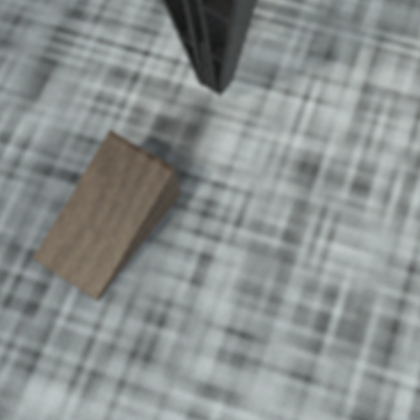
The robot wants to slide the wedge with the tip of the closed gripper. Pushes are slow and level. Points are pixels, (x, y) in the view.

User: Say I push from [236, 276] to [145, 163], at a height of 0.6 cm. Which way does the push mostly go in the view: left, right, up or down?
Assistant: up

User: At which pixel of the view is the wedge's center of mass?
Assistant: [116, 204]

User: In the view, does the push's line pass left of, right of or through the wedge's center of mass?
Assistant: Right of it

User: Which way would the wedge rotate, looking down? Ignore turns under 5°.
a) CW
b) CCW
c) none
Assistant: b
